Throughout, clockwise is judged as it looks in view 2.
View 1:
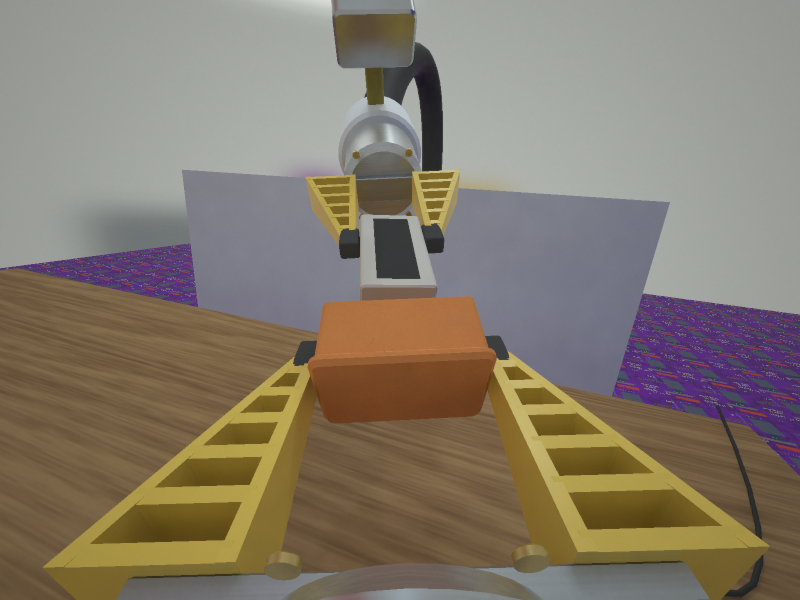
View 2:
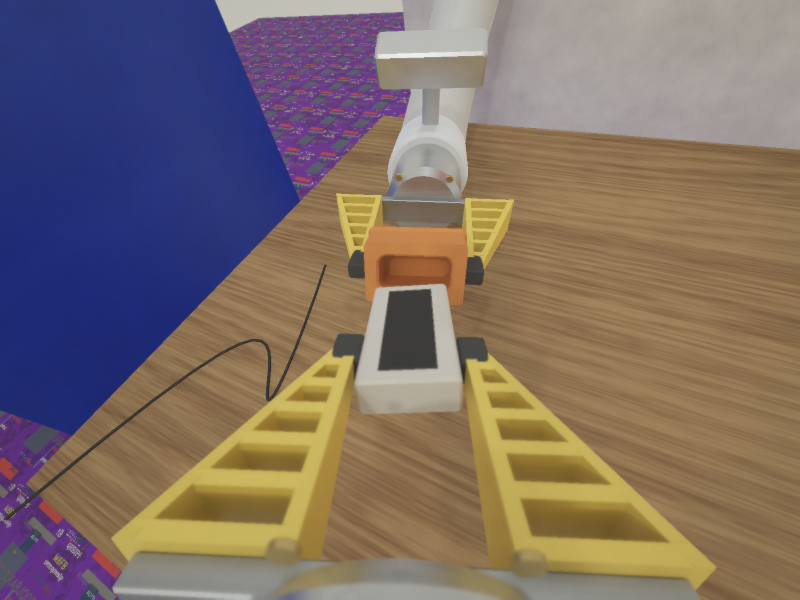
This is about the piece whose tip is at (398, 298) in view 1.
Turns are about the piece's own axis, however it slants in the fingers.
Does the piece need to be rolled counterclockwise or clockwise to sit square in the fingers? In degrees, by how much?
Clockwise, 5°
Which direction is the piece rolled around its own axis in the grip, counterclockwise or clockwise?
Counterclockwise
